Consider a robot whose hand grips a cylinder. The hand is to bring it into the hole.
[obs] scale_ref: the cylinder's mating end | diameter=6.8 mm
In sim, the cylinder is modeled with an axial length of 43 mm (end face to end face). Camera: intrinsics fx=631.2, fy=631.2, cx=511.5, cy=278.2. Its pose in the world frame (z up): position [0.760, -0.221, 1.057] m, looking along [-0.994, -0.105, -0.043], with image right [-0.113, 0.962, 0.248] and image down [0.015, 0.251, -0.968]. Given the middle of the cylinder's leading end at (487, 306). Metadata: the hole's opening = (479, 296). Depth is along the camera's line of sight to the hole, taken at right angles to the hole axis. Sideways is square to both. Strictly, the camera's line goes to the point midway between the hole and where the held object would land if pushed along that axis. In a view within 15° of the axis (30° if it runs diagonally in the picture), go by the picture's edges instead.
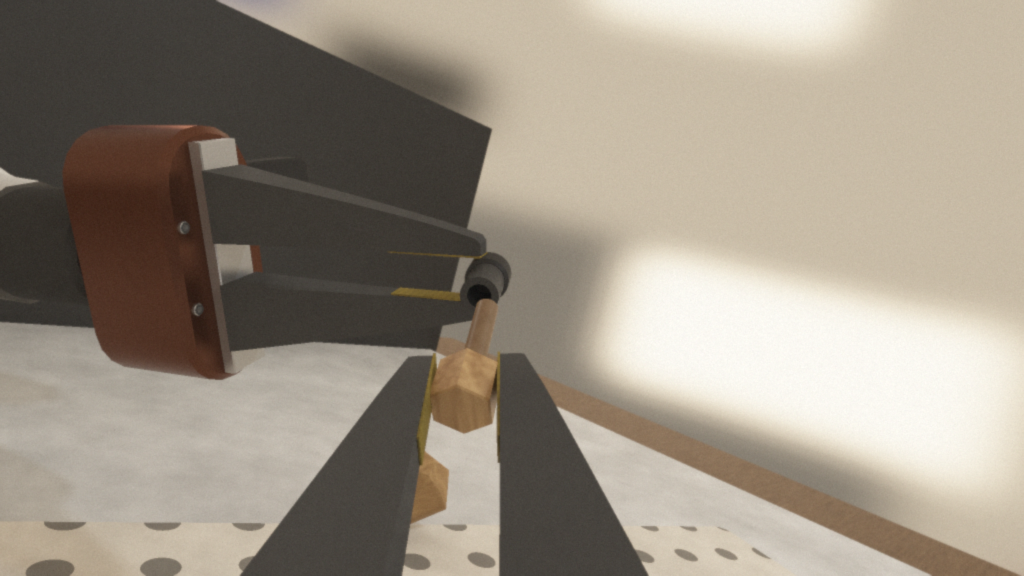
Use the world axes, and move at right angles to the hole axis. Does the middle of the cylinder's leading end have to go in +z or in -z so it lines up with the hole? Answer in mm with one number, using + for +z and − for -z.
-3.8
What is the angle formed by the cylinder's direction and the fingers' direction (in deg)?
15 degrees
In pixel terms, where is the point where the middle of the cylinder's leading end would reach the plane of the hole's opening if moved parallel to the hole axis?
(494, 288)
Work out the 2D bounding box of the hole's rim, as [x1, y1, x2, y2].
[467, 284, 491, 307]
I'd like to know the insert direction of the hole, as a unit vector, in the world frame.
[-0.96, -0.08, 0.26]
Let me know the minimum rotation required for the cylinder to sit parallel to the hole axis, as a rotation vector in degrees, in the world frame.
[1, -19, -2]
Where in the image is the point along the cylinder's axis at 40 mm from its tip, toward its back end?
(462, 401)
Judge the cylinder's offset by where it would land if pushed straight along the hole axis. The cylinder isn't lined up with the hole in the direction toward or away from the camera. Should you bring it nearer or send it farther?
Farther
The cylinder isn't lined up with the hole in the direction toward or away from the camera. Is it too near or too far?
Too near
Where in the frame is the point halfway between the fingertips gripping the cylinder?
(467, 364)
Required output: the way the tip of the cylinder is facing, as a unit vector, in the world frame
[-0.82, -0.11, 0.56]
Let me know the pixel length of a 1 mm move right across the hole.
3.0
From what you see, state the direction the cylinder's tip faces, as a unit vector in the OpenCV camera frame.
[0.13, -0.58, 0.81]
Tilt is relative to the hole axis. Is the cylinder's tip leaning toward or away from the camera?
It's leaning toward the camera.
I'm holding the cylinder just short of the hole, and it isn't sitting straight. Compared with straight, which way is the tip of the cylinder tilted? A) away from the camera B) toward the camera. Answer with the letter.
B
